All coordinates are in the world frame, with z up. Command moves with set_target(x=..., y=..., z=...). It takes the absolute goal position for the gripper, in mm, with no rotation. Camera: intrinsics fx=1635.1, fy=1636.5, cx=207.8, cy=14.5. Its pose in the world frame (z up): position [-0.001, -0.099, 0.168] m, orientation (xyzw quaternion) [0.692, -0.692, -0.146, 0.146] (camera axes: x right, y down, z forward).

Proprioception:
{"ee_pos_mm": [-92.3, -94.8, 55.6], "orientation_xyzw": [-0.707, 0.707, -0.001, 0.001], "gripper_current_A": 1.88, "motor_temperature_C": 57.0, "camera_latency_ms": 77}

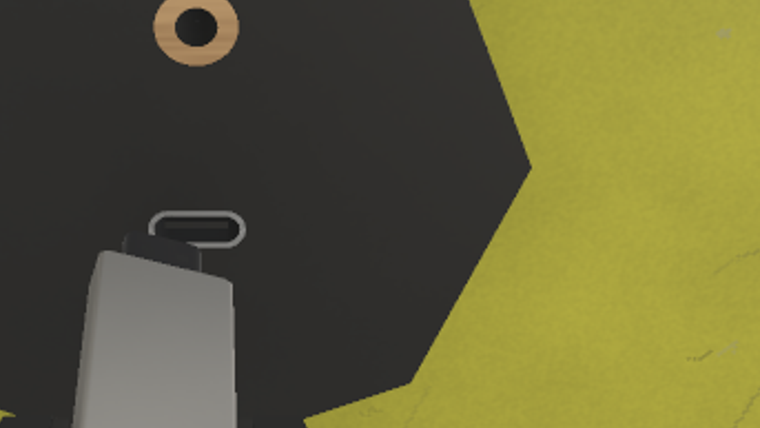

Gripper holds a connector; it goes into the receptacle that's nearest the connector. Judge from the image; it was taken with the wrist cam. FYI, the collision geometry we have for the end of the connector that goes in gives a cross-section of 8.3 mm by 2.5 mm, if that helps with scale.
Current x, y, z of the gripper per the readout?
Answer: [-92.3, -94.8, 55.6]
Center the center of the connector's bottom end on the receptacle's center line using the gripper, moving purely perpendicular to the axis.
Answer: set_target(x=-91.6, y=-98.4, z=55.6)
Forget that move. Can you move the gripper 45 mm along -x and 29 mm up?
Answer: set_target(x=-137.3, y=-94.8, z=84.6)
